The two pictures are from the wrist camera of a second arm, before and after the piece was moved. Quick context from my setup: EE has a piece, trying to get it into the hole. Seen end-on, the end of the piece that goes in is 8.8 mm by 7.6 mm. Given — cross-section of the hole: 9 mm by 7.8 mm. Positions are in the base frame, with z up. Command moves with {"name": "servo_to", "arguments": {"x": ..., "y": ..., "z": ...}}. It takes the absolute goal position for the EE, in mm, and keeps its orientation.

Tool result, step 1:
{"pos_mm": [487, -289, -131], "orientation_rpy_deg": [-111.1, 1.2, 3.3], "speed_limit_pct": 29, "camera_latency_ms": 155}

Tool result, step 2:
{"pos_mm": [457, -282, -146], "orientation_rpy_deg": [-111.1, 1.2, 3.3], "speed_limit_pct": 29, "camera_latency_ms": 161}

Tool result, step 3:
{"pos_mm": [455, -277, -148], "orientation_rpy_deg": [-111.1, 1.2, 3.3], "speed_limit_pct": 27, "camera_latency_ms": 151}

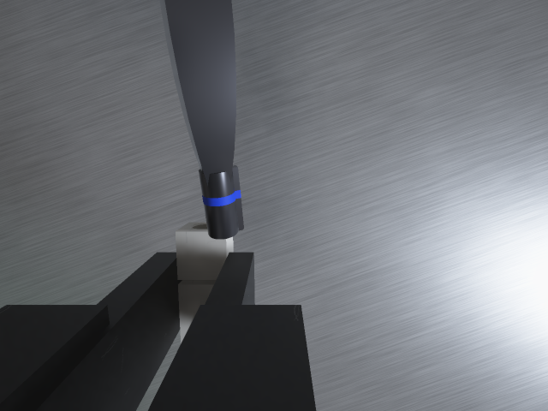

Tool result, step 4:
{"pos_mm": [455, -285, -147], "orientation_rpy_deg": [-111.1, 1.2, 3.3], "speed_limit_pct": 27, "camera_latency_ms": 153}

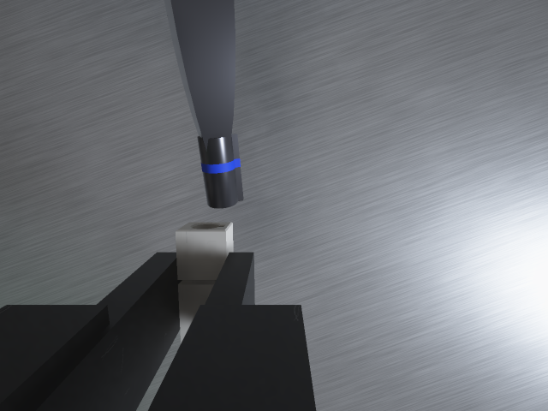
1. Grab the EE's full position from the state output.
[455, -285, -147]
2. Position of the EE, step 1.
[487, -289, -131]
